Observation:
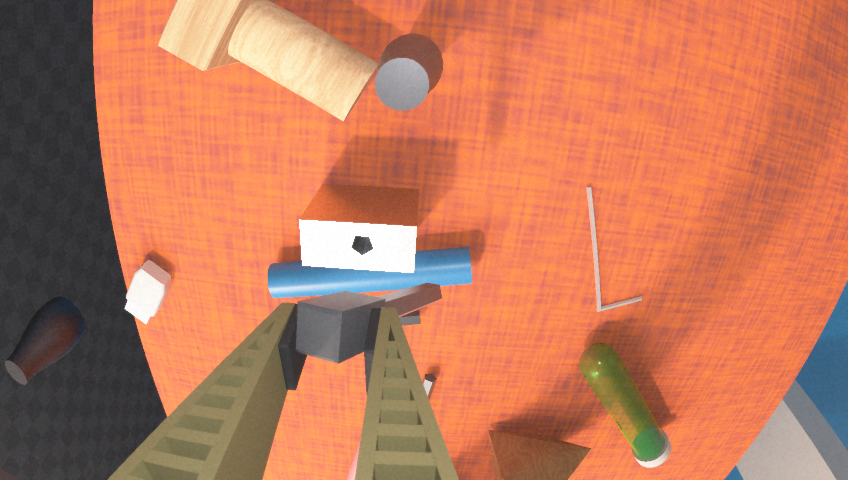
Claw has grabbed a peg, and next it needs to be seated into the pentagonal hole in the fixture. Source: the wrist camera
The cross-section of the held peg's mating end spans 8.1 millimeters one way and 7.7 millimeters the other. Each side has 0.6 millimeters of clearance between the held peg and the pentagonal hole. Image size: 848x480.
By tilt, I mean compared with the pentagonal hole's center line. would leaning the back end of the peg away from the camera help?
yes
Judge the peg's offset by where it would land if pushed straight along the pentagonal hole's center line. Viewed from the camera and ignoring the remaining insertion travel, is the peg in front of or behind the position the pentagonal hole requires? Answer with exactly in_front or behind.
behind
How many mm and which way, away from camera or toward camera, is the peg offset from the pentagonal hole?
1.3 mm away from the camera.
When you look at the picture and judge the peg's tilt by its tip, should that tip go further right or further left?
The tip should go further left.
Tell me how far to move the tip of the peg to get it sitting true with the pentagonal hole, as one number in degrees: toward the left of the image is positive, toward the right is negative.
24°
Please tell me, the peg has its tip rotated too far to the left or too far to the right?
Too far to the right.
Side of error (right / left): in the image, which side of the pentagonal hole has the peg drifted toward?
Right
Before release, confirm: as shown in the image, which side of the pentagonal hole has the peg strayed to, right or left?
Right
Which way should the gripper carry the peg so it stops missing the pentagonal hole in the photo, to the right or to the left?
It should carry it to the left.
